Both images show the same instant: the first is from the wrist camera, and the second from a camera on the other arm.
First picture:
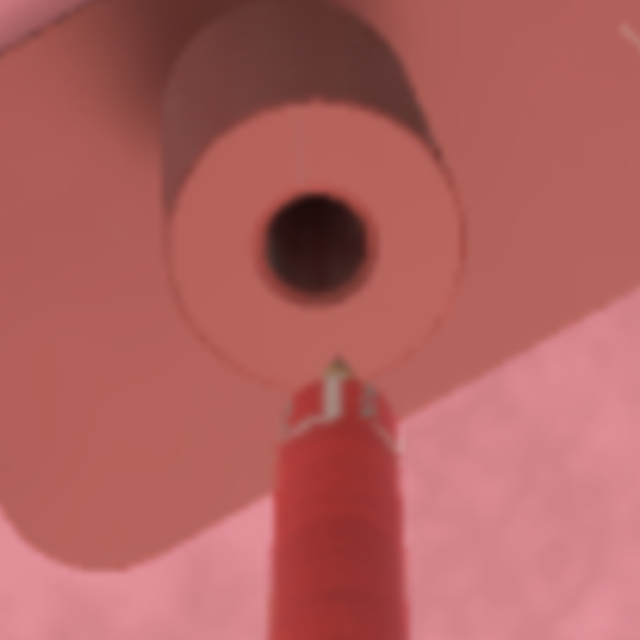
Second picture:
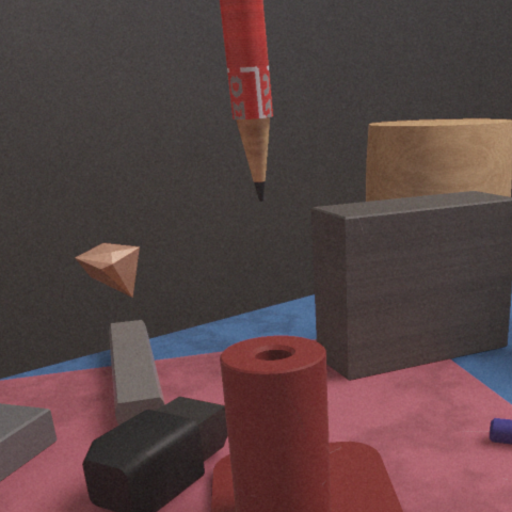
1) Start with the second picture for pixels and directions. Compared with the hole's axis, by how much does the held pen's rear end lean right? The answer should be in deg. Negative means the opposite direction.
-2

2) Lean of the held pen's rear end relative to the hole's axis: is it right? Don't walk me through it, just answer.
no

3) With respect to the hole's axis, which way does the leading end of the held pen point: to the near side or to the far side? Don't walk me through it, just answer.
far side

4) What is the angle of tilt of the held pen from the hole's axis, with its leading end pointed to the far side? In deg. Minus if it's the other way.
3
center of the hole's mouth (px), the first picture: (316, 246)
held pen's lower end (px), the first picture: (338, 363)
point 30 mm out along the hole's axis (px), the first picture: (341, 361)
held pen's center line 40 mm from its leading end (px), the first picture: (338, 580)
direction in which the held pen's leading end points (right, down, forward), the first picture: [-0.01, -0.19, 0.98]
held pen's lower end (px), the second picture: (261, 201)
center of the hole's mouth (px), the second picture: (273, 352)
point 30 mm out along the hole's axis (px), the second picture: (262, 205)
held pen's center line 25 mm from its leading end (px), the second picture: (246, 54)
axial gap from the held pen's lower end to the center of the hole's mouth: 30.9 mm
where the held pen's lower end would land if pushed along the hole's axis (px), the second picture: (271, 352)
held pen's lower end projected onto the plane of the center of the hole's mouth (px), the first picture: (313, 244)
